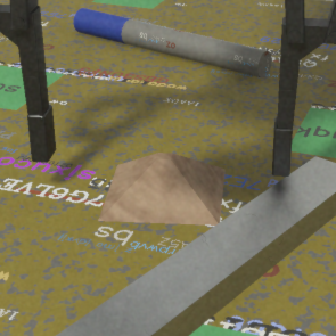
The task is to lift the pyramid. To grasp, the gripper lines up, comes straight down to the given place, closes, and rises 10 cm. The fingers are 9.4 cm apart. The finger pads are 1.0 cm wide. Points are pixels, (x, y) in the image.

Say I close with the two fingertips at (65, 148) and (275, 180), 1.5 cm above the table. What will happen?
It slips out of the fingers as they lift.
